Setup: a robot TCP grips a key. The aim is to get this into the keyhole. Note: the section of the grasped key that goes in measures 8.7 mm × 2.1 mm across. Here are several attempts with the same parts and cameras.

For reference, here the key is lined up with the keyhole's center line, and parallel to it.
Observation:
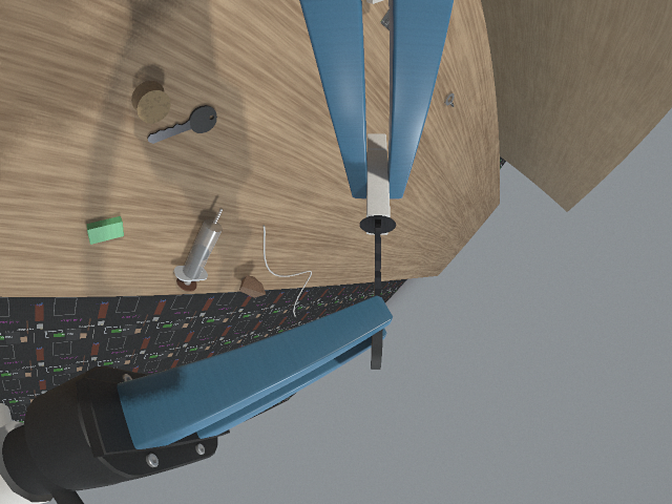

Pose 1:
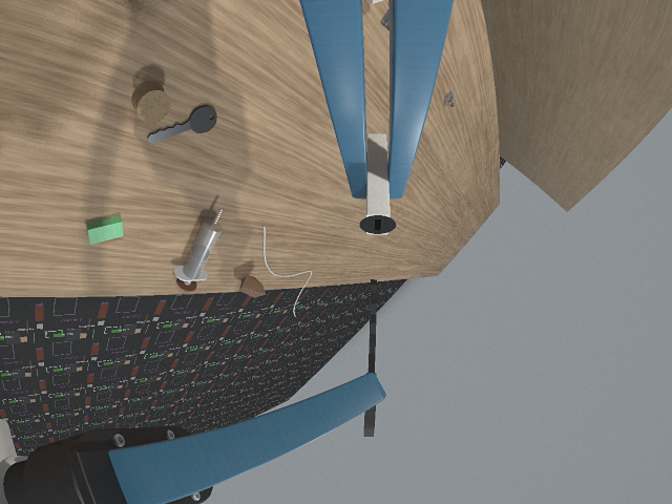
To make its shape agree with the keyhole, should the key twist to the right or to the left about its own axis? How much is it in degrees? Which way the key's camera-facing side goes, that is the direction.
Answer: 0°

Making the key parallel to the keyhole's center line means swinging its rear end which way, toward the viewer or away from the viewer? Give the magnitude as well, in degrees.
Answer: 0°
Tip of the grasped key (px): (373, 280)
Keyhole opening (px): (377, 225)
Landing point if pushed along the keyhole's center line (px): (374, 225)
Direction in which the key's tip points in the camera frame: [0.06, -0.90, 0.43]

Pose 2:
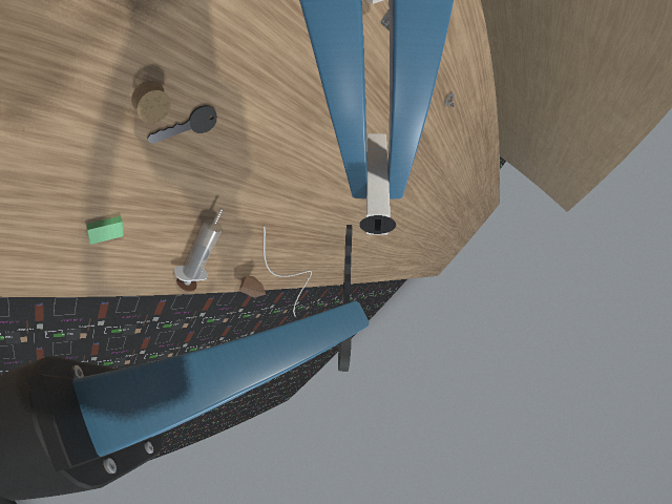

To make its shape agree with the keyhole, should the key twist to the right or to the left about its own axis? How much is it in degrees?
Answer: Left, 7°

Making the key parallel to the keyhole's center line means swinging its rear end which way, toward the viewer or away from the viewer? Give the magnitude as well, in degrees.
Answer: Toward, 5°

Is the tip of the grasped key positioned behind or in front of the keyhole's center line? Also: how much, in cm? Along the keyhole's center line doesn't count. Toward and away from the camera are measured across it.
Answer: In front, 0.10 cm
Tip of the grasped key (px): (349, 226)
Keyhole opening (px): (377, 225)
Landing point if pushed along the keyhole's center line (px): (349, 223)
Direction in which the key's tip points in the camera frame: [0.05, -0.94, 0.35]
